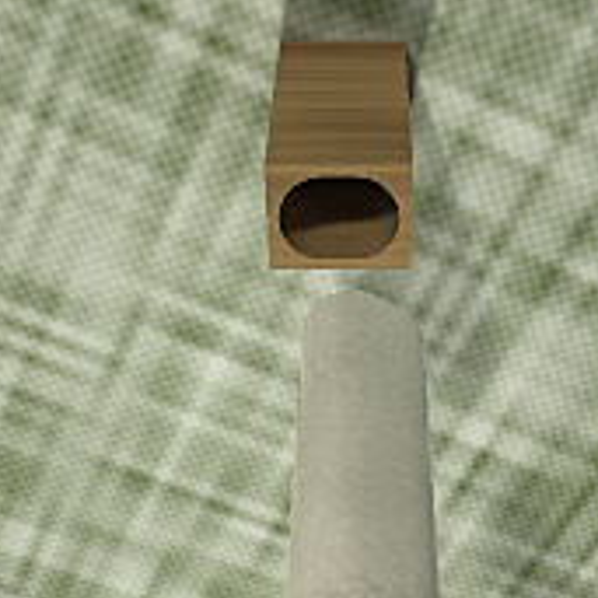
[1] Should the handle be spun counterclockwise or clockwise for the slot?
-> Counterclockwise
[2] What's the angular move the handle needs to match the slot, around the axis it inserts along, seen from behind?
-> 26 degrees counterclockwise
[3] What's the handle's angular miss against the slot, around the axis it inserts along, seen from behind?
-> 26 degrees clockwise
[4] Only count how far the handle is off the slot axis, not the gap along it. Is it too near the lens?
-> Yes
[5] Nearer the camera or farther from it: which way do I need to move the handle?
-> Farther from it.
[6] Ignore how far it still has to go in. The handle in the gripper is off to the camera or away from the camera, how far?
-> To the camera, 2 mm.
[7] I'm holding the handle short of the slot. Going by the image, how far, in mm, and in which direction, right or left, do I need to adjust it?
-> 3 mm, left
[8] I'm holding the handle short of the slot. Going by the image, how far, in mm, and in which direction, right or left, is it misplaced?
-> 3 mm, right
